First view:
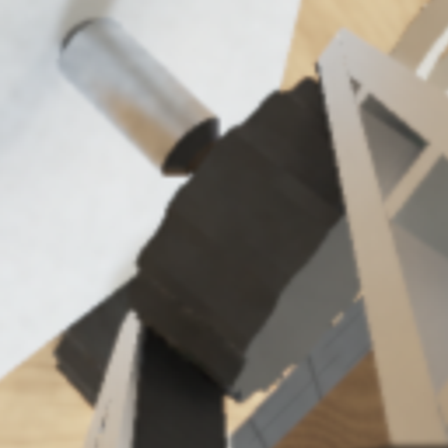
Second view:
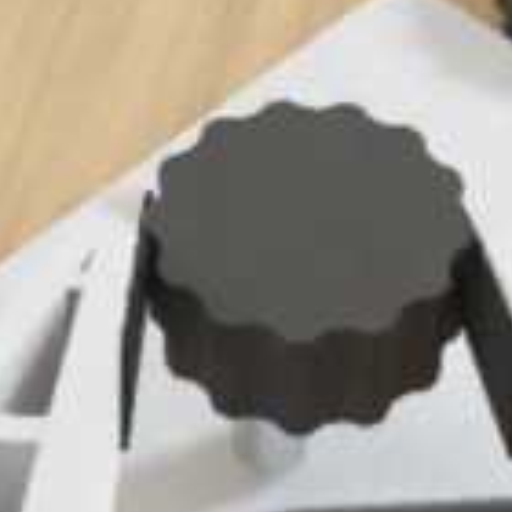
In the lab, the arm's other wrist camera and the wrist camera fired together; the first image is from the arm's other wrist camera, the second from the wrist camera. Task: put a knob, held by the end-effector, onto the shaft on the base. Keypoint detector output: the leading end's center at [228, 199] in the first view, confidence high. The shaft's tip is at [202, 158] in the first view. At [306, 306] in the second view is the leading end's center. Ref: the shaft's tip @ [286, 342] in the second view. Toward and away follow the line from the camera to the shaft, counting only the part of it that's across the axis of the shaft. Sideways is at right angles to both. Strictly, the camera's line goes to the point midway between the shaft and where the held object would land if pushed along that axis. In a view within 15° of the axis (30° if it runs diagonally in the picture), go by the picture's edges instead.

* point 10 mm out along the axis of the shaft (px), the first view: [270, 224]
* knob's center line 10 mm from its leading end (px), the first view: [303, 258]
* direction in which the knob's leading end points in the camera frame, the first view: [-0.75, -0.56, 0.34]
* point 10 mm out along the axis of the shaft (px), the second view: [296, 280]
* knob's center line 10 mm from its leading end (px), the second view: [307, 238]
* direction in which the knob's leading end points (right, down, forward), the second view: [0.01, 0.74, 0.67]
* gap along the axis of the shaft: 0.0045 m
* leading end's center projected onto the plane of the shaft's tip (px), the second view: [301, 333]
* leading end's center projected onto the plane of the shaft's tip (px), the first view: [198, 170]

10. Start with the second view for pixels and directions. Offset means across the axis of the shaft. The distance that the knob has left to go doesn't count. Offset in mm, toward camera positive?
-1.4 mm

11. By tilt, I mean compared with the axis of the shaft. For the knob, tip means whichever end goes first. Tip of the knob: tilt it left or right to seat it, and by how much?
Left by 6°

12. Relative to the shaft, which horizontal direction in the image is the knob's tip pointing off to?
Right

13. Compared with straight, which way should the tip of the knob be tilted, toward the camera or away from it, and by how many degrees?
Away from the camera, 2°

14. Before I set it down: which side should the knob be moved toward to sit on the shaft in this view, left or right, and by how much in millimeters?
Left, 1.4 millimeters

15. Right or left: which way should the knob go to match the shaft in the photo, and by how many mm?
Left, 1.4 mm
